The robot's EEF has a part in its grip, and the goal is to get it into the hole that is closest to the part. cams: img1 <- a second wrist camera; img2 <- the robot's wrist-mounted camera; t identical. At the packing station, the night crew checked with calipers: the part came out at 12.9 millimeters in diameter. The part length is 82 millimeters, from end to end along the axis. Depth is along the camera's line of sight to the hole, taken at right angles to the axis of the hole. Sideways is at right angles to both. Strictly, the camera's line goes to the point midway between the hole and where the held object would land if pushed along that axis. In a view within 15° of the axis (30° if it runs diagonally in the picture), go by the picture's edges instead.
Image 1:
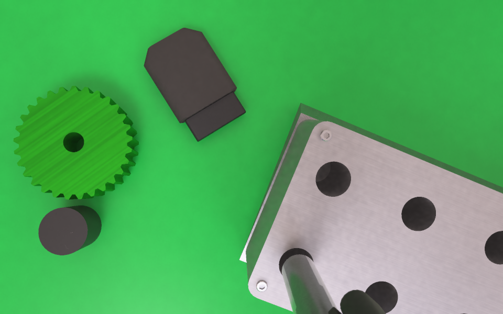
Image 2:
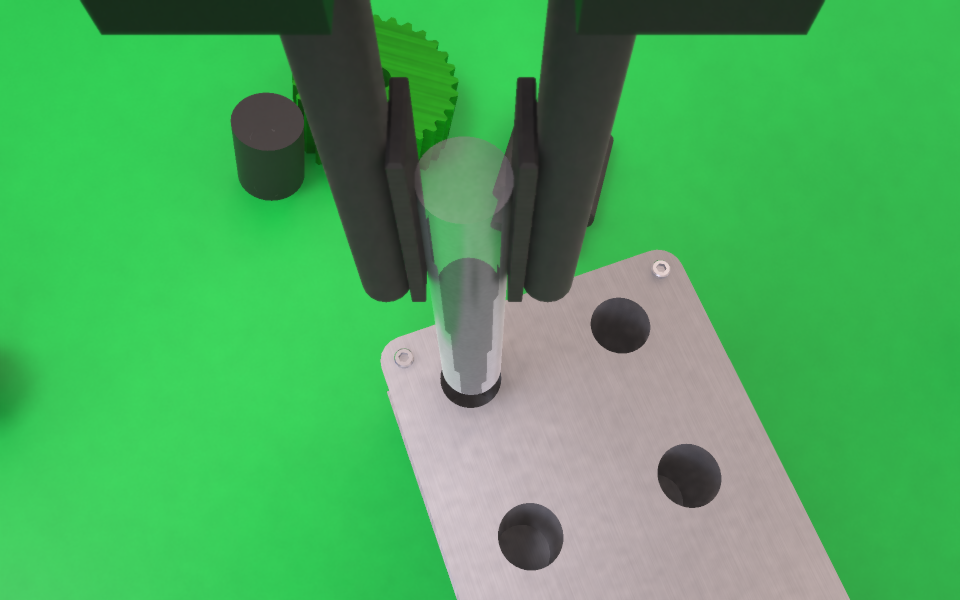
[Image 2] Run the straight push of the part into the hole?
Yes. It's lined up and straight, so slide it straight in.
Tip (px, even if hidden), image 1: (298,269)
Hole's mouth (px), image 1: (296,265)
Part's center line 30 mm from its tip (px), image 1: (312,304)
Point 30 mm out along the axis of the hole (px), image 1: (309,296)
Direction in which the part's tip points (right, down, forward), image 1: [-0.04, -0.11, 0.99]
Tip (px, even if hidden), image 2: (471,367)
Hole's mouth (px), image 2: (470,378)
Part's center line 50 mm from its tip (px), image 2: (467,277)
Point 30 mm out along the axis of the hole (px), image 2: (469,333)
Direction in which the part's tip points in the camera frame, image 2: [0.00, 0.37, 0.93]
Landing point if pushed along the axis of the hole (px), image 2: (471,376)
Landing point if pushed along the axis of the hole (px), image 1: (296,263)

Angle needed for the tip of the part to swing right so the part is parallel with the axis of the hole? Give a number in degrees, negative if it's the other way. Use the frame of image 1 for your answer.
0.0
